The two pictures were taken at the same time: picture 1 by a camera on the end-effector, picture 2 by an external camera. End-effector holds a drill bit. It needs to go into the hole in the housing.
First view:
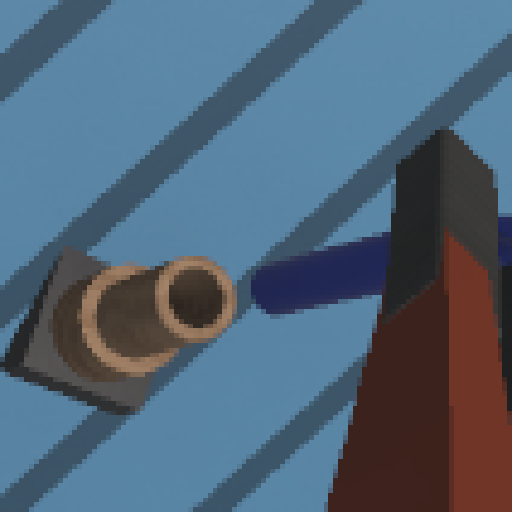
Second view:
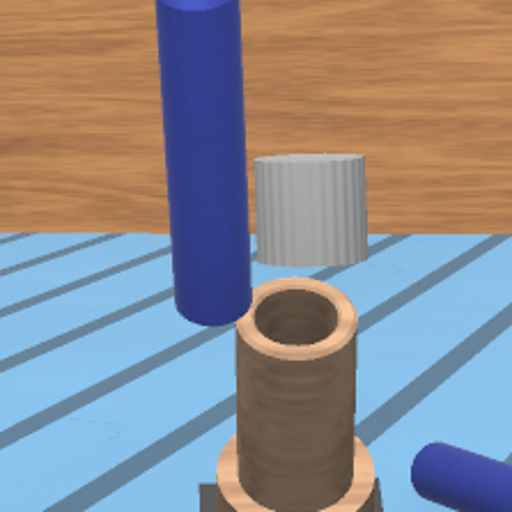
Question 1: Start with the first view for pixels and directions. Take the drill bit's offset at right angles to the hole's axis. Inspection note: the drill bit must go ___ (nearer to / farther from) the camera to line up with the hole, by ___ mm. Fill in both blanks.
Nearer to, 8.0 mm
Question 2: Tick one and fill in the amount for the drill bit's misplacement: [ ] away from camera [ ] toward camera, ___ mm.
Away from camera, 8.0 mm
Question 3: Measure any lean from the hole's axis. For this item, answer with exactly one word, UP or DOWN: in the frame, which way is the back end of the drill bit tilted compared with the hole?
DOWN
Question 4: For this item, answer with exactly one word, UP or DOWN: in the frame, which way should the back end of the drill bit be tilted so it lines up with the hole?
UP
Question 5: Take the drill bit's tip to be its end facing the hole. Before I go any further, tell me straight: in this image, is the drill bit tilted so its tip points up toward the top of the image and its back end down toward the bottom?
Yes
